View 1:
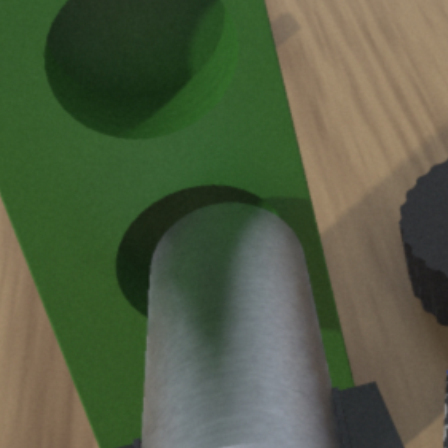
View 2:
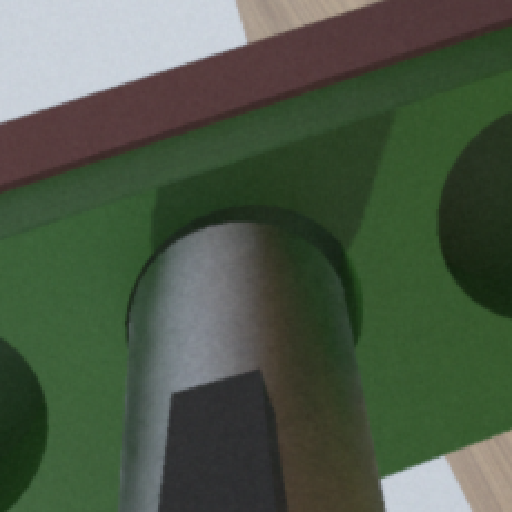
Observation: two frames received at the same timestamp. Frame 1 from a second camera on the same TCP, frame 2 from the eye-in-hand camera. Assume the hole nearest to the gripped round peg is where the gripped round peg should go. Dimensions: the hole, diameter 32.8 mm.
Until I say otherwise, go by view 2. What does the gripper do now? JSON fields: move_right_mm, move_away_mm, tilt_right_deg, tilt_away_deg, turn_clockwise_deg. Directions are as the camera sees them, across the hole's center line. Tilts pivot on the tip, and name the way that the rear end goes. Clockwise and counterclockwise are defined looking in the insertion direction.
{"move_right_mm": 0.7, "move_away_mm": 4.1, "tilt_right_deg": 8, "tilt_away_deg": -5, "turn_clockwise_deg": 0}
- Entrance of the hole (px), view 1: (203, 258)
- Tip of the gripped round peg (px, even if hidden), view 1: (228, 267)
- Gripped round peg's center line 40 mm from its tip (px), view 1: (239, 412)
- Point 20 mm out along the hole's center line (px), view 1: (219, 330)
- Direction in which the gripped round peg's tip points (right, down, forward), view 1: [-0.11, -0.29, 0.95]
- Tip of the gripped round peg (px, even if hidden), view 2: (238, 311)
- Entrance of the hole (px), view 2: (246, 319)
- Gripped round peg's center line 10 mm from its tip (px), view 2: (241, 355)
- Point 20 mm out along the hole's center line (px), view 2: (269, 389)
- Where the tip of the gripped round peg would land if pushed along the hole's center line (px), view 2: (233, 294)
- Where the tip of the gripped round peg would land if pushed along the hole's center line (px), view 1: (223, 249)
